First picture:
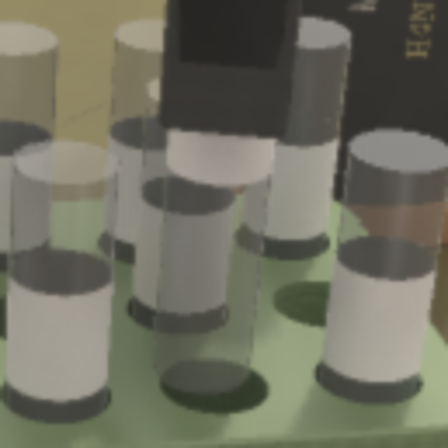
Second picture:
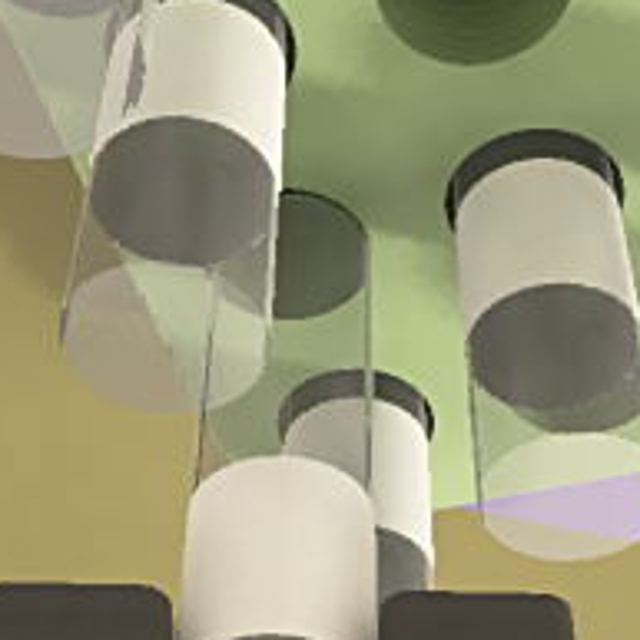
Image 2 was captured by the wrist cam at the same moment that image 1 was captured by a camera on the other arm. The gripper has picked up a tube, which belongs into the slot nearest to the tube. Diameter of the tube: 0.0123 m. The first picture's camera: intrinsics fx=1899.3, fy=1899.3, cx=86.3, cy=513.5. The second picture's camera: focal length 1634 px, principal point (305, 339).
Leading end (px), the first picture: (200, 372)
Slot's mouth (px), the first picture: (214, 386)
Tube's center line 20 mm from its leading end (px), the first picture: (213, 225)
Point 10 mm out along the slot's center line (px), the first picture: (221, 314)
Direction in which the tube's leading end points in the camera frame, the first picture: [-0.05, 0.83, 0.56]
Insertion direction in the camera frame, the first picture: [-0.05, 0.83, 0.56]
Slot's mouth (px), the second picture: (285, 256)
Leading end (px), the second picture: (293, 250)
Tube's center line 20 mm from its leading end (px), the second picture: (285, 433)
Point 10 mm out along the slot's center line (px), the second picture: (281, 341)
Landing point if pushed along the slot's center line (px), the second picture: (293, 238)
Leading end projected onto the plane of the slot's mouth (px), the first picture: (199, 382)
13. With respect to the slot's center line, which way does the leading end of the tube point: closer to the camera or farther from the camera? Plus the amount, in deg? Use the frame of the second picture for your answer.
0°
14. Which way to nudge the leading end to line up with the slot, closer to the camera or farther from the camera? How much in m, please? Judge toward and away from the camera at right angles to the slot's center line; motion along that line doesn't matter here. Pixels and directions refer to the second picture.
0.0019 m farther
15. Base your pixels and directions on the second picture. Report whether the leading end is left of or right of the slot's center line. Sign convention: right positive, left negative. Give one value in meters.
0.0005
